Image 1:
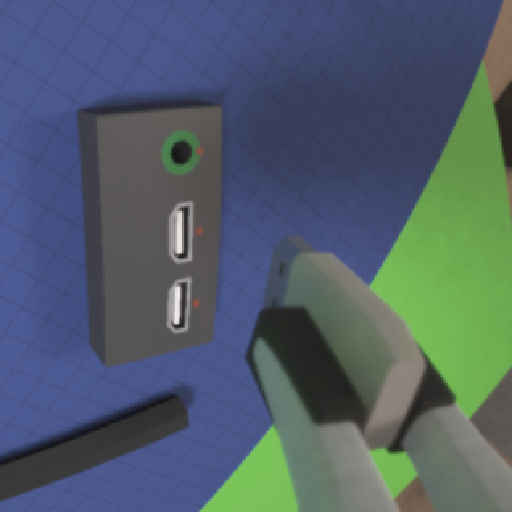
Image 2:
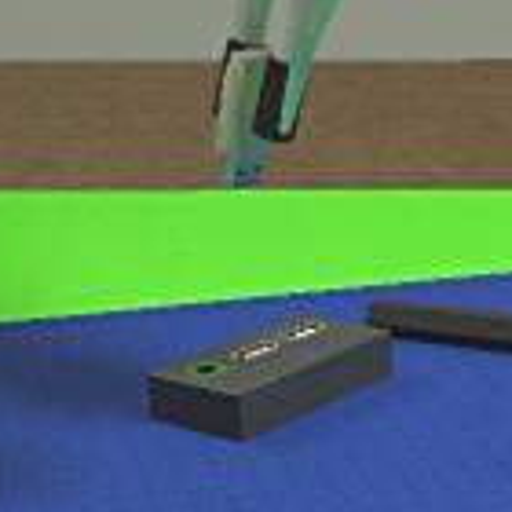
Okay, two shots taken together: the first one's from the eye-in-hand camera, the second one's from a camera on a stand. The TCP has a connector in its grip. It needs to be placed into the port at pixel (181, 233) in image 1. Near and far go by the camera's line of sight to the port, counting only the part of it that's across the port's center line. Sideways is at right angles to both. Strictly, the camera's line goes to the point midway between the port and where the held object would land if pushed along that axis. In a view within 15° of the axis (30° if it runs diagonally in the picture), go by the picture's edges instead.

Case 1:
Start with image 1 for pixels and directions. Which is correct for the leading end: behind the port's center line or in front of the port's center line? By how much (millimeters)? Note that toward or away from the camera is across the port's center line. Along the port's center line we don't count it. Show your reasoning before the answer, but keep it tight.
Image 1: leading end at (279, 275), port at (181, 233)
Image 2: leading end at (241, 183), port at (256, 349)
Let g be the gap along the axis, d the offset away from image 1's camera, and s the offset downward in image 1
s ≈ -3.8 mm
In image 1 it looks 17.5 mm out along the axis: 0.58 g + 0.82 d + 0.02 s = 17.5
In image 2 it looks 43.7 mm out along the axis: 0.95 g + 0.3 d + 0.06 s = 43.7
Solving: g = 50.8 mm, d = -14.5 mm
=> 14.5 mm in front

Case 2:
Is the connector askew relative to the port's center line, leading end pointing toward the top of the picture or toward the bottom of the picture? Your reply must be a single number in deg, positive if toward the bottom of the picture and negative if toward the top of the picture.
-9

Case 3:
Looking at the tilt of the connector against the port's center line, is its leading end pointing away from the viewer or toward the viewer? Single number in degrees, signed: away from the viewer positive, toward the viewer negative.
10
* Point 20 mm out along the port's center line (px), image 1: (223, 262)
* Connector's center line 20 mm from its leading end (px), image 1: (336, 340)
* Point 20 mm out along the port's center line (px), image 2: (251, 280)
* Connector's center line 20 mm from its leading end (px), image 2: (250, 109)
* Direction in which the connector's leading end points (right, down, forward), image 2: [-0.20, 0.84, 0.51]
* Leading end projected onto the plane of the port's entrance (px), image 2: (254, 365)
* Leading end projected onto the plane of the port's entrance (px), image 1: (148, 194)
